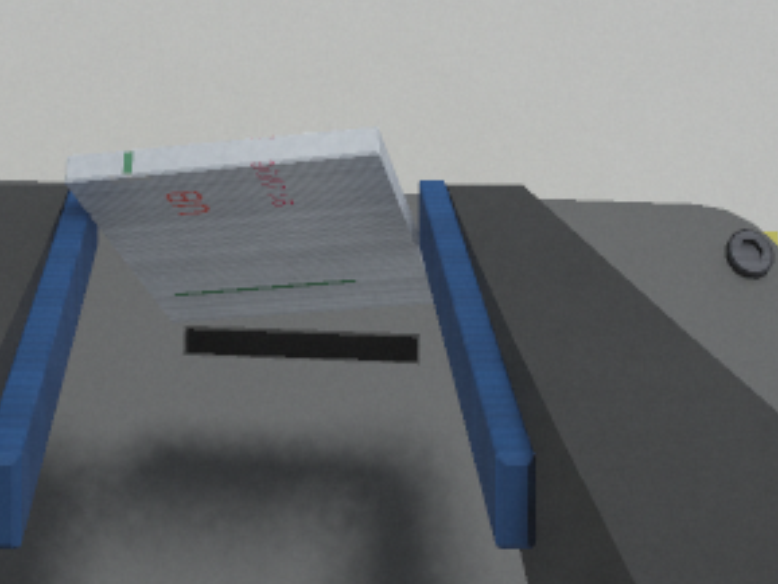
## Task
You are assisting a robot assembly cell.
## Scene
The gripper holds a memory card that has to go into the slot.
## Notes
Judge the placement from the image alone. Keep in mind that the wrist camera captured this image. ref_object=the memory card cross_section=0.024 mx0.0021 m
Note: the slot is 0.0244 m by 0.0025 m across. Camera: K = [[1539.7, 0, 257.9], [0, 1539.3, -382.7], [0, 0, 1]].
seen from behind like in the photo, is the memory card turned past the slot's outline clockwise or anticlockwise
anticlockwise

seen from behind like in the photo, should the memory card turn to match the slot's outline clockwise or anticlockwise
clockwise

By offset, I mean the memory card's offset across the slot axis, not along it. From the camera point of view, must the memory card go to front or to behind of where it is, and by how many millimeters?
To behind, 4.7 mm

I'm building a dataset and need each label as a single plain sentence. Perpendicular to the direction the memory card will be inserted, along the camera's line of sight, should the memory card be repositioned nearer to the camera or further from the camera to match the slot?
It should be repositioned further from the camera.

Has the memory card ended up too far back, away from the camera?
No

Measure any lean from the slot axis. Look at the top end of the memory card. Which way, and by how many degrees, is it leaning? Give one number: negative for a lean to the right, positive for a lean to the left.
+13°

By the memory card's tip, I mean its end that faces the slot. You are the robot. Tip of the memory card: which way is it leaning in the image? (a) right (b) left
a
